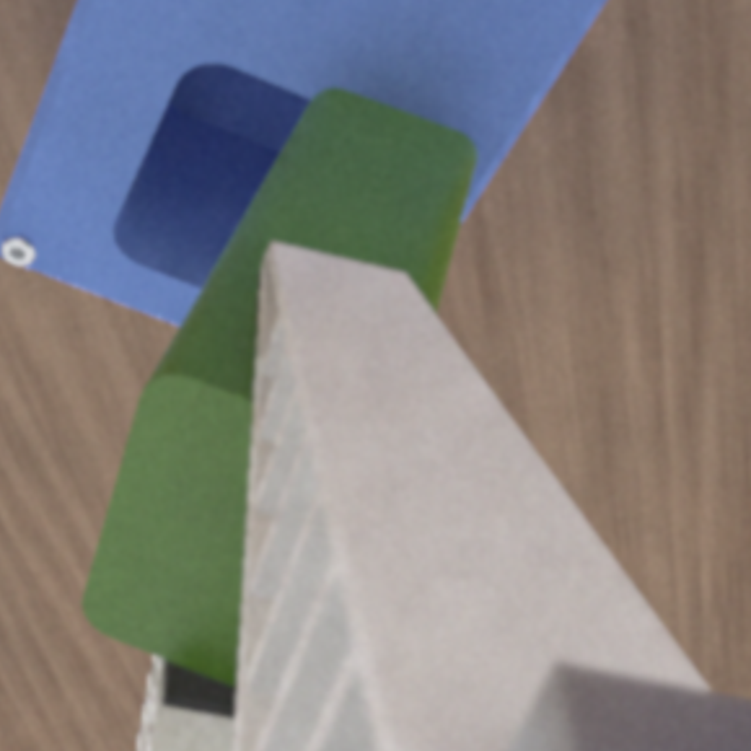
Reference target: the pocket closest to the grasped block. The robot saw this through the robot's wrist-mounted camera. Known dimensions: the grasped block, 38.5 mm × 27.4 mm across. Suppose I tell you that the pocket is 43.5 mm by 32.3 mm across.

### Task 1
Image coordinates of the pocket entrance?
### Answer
(236, 193)
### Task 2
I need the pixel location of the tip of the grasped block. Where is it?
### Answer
(363, 215)
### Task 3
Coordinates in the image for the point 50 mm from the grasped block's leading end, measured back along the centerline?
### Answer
(294, 383)
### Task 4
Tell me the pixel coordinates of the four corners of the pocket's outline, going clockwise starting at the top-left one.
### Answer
(191, 49), (384, 130), (276, 318), (102, 250)
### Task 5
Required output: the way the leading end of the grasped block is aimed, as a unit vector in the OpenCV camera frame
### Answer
[0.22, -0.45, 0.87]
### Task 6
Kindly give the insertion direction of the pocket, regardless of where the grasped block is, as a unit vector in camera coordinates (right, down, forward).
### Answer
[0.10, -0.61, 0.79]
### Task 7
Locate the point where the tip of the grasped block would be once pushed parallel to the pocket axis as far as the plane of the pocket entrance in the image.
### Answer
(365, 198)
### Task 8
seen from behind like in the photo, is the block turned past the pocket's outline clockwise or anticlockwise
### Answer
anticlockwise
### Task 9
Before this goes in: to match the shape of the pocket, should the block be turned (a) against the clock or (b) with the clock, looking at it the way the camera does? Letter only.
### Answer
b
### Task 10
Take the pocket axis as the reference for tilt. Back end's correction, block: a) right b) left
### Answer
a
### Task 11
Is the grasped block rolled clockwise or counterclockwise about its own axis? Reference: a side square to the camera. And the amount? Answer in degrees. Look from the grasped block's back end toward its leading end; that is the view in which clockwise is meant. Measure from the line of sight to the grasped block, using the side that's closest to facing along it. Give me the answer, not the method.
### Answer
counterclockwise, 2.3°
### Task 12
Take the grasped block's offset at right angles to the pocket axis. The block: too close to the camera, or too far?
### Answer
Too close
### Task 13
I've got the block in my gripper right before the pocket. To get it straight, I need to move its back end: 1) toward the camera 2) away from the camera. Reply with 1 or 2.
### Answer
2
